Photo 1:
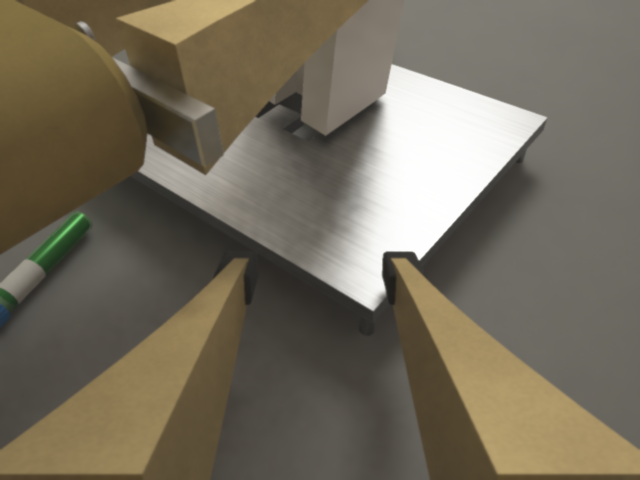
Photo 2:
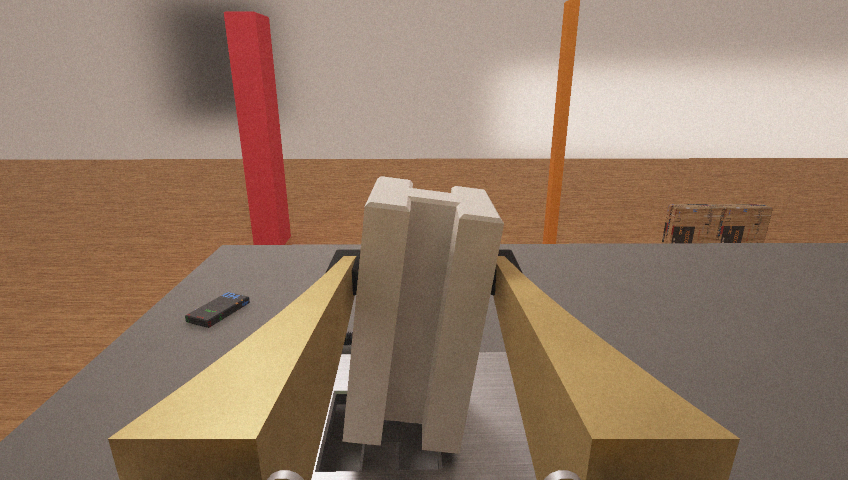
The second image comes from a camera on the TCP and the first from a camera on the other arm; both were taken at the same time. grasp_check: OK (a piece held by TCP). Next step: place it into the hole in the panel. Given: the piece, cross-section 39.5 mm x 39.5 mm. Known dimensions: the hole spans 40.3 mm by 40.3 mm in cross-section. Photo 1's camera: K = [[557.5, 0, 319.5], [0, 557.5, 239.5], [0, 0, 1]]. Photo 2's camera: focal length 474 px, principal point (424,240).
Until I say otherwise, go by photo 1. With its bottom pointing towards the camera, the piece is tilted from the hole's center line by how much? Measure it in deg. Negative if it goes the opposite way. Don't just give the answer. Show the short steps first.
If it were straight, the piece would be seen about 59° from end-on
It's seen about 55° from end-on
Its tail end leans 59 - 55 = 4° nearer to the camera, so its bottom points further from the camera
Final answer: -4

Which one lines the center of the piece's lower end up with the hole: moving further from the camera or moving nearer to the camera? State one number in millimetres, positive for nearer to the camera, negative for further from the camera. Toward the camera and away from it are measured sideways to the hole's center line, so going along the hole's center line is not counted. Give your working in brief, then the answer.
Photo 1: bottom at (319,94), hole at (301,100)
Photo 2: bottom at (403,411), hole at (382,425)
Let g be the gap along the axis, d the offset away from photo 1's camera, and s the offset to the right in photo 1
s ≈ 7.7 mm
In photo 1 it looks 1.8 mm out along the axis: 0.85 g + 0.52 d - 0.01 s = 1.8
In photo 2 it looks 8.1 mm across the axis (right is positive): -0.59 d + 0.8 s = 8.1
Solving: g = 4.2 mm, d = -3.3 mm
Final answer: -3.3

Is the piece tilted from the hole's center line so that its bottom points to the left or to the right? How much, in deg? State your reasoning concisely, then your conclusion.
Bottom at (319,94)
20 mm back along its center line: (323,51)
If it were straight, that would be at (318,49)
The difference has a component of 5.5 px to the right
At about 2.55 px/mm, that's 5.5 / 2.55 = 2.2 mm
Its tail end leans asin(2.2 / 20) = 6° that way, so its bottom points to the left
Final answer: Left, 6°

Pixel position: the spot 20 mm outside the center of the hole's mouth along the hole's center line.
(299,56)

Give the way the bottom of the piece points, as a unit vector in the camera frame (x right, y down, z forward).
[-0.08, 0.64, 0.76]

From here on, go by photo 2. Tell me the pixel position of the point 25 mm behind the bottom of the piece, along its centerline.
(411,354)

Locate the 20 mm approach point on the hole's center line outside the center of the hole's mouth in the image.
(380,380)

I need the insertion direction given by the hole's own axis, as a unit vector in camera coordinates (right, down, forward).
[0.00, 0.94, 0.34]

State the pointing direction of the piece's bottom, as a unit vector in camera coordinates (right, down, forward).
[-0.13, 0.94, 0.32]

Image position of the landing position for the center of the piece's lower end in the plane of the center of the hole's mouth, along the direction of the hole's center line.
(403,420)

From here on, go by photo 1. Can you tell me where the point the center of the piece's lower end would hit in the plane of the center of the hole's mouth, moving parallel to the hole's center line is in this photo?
(320,103)

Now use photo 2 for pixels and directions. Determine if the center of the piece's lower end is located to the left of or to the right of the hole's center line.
Right
